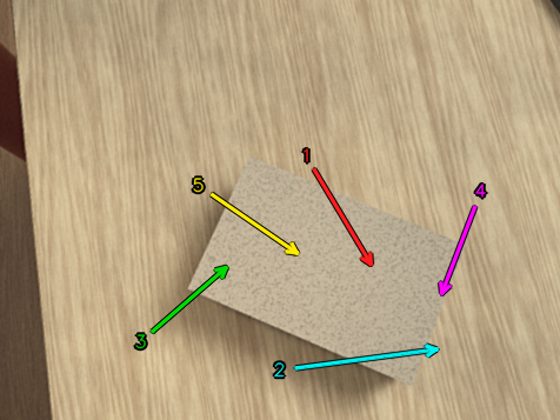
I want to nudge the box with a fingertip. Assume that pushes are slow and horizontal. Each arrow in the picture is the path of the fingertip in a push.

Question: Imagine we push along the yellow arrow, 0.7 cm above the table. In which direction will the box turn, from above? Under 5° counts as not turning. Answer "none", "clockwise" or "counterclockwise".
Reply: none

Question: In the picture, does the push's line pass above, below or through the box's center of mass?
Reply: Through it

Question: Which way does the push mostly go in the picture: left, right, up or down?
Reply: right

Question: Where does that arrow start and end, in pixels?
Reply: From (212, 194) to (297, 252)
